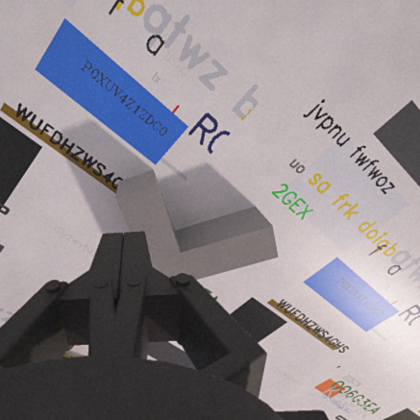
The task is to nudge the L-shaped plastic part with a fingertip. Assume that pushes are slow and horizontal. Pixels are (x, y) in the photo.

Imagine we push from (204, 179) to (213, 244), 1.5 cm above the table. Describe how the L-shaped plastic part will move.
It slides, and turns clockwise by about 20° (seen from above).
